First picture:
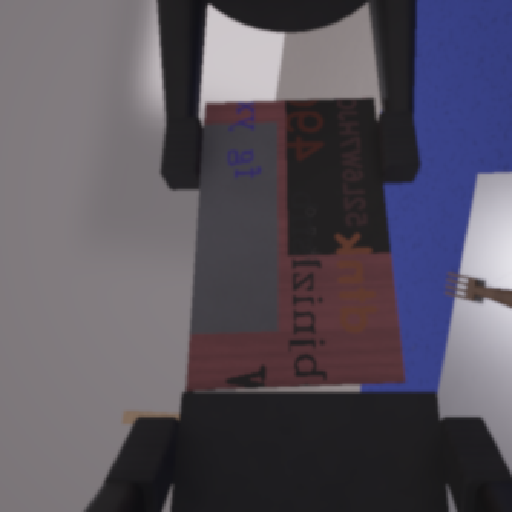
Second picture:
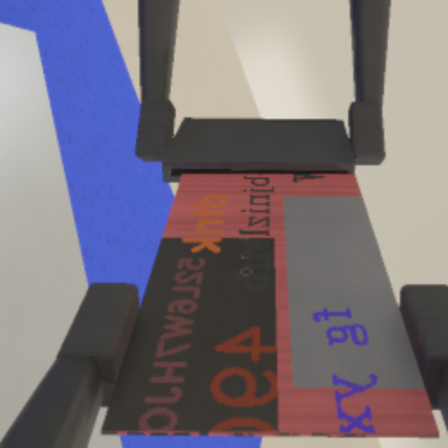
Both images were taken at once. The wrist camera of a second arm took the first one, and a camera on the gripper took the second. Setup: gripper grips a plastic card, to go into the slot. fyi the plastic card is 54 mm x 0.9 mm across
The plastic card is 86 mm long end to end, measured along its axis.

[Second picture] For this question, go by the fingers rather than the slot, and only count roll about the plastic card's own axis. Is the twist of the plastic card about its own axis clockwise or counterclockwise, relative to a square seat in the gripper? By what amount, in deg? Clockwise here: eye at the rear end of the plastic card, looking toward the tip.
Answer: 0.0 degrees
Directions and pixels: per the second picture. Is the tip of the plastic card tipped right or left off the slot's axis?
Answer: left
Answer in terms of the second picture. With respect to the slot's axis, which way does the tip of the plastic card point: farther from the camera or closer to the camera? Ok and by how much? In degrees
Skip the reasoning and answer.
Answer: closer, 0.9 degrees
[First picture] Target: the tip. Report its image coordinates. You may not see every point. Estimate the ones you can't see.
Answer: [296, 387]
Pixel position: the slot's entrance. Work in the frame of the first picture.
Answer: [309, 391]
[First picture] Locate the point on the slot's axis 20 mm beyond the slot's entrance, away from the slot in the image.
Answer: [309, 309]
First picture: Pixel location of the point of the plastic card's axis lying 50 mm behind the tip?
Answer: [292, 202]
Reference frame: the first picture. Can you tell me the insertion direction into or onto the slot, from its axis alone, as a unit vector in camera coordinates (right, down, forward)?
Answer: [0.00, 0.91, -0.41]
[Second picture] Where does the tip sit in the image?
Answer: [268, 175]
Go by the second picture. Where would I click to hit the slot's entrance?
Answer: [257, 173]
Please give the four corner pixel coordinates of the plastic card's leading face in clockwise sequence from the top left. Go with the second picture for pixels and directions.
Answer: [186, 173], [350, 173], [350, 176], [186, 176]
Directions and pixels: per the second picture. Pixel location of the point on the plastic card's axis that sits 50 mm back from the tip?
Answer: [268, 283]
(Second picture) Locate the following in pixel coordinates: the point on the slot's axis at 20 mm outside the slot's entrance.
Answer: [254, 206]
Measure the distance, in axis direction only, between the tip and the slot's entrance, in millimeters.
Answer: 1.1 mm
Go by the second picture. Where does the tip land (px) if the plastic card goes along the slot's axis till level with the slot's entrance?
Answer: [268, 173]
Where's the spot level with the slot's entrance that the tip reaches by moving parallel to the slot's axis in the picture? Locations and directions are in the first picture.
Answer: [296, 391]
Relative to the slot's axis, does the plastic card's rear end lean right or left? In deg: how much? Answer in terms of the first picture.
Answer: left, 1.9 degrees
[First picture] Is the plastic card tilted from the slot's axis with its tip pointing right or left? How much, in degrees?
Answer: right, 1.9 degrees
